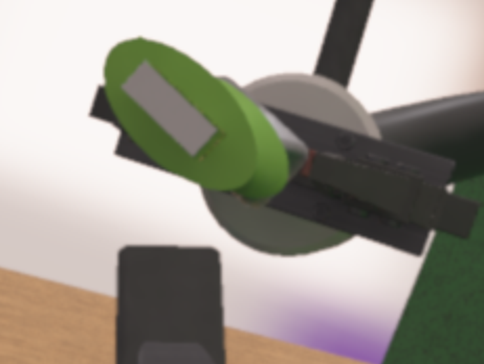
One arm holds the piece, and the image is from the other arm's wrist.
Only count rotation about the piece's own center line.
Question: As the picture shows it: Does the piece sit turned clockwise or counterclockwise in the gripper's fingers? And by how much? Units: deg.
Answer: 25.2° clockwise

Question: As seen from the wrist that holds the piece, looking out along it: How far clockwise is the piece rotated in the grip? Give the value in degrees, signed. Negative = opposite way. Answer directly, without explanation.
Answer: -25.2
